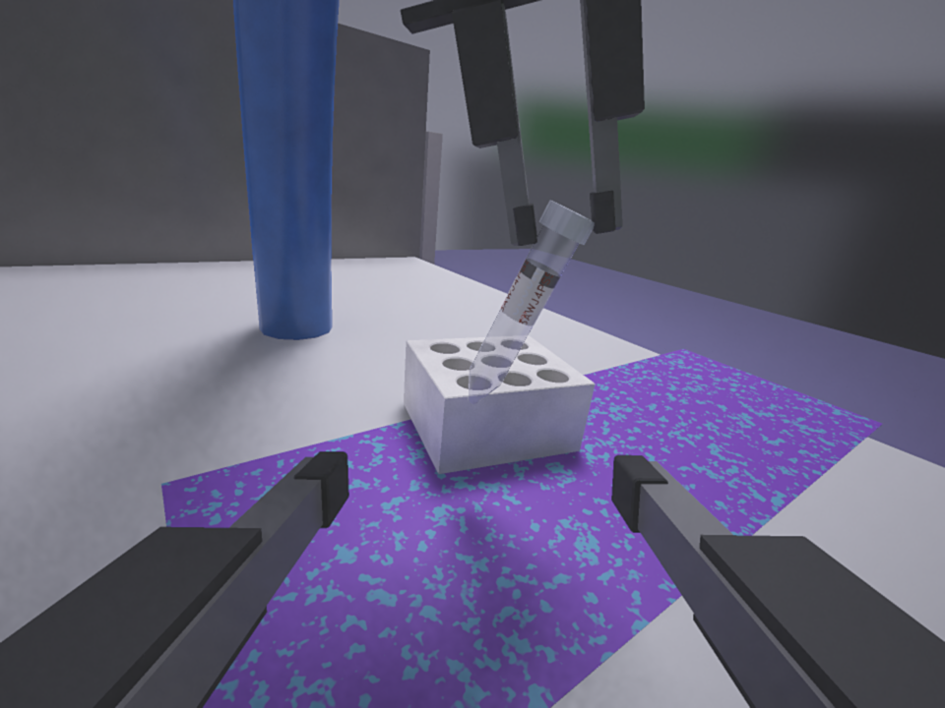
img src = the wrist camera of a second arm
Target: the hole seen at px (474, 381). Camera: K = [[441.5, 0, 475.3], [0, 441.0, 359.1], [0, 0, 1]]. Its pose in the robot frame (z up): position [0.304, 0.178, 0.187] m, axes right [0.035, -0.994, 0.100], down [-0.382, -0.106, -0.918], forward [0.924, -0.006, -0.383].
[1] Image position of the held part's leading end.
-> (472,401)
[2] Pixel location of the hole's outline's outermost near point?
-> (473,389)
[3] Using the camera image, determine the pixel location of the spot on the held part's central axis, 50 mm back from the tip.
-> (509,330)
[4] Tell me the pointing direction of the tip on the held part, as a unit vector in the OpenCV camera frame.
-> [-0.42, 0.82, 0.38]
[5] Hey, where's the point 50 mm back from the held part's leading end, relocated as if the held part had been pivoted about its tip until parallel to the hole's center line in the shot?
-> (480,321)
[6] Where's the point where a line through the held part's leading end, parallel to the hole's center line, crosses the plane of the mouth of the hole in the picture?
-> (471,405)
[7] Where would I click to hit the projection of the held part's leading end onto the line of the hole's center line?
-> (474,378)
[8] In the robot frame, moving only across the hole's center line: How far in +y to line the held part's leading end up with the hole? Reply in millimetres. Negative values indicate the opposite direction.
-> -0.2
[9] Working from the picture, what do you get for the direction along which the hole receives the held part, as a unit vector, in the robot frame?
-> [0.00, 0.00, -1.00]
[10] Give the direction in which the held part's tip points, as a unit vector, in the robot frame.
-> [0.02, 0.33, -0.94]
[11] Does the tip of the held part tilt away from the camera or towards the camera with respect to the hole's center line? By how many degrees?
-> away, 1 degree
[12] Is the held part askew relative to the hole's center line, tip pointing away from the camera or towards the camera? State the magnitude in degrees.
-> away, 1 degree
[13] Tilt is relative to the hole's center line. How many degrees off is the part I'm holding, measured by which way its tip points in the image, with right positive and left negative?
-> -19°
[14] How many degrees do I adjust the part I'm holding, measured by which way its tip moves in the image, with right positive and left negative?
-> 19°
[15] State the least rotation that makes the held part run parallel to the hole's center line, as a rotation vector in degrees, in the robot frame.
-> [-19, 1, 0]
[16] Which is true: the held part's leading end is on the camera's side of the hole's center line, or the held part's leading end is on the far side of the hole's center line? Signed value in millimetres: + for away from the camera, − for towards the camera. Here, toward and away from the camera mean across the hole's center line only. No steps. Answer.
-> -33.2
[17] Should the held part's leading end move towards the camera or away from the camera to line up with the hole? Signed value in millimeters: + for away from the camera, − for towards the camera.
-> 33.2
